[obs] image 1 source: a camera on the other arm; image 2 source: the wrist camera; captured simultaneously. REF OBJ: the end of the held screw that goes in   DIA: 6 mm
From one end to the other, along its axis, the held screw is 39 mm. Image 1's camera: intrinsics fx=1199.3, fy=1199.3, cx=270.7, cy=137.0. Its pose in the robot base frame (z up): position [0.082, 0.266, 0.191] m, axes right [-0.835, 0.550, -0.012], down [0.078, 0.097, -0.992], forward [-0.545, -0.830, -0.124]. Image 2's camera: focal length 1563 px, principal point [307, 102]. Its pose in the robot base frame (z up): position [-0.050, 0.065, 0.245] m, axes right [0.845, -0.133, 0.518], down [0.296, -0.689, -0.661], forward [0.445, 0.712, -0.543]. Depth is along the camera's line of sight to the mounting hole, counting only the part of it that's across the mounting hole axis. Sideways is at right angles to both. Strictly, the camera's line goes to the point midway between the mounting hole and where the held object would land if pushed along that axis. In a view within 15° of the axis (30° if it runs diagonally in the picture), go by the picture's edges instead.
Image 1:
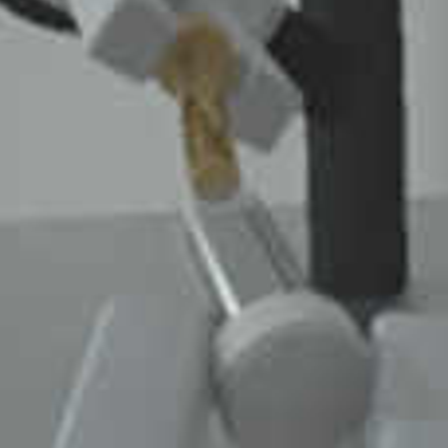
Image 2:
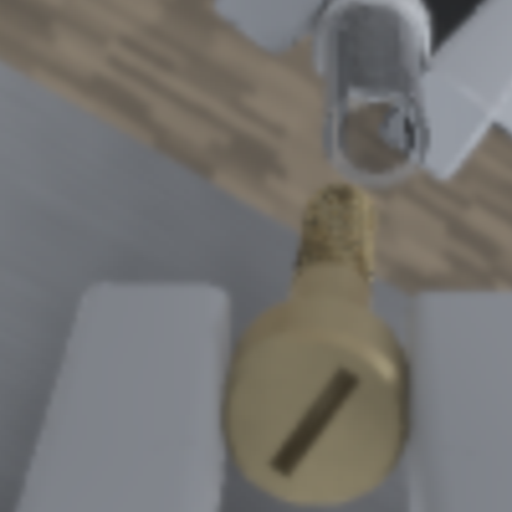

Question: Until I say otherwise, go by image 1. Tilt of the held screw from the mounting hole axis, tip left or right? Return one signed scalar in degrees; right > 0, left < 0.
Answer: -8
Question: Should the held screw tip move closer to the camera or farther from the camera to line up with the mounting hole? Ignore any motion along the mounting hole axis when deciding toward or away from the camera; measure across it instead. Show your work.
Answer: Image 1: tip at [216, 182], mounting hole at [221, 230]
Image 2: tip at [340, 215], mounting hole at [376, 138]
Let g be the gap along the axis, d the offset away from image 1's camera, and s the offset to the right in image 1
s ≈ 1.7 mm
In image 1 it looks 5.1 mm out along the axis: 0.47 g - 0.88 d + 0.01 s = 5.1
In image 2 it looks 6.2 mm out along the axis: 0.4 g + 0.43 d - 0.81 s = 6.2
Solving: g = 16.0 mm, d = 2.8 mm
Answer: Closer
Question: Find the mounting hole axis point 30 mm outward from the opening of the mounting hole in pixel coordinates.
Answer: [171, 126]
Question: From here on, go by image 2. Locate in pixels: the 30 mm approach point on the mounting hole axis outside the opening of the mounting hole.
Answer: [385, 297]
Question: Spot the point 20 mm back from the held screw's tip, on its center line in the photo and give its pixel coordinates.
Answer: [329, 302]
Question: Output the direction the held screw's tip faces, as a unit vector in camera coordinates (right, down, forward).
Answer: [0.06, -0.24, 0.97]
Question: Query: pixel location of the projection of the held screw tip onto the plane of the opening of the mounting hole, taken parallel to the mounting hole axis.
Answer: [340, 138]
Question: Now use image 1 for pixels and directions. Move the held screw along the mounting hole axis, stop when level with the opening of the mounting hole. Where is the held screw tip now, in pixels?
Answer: [248, 245]
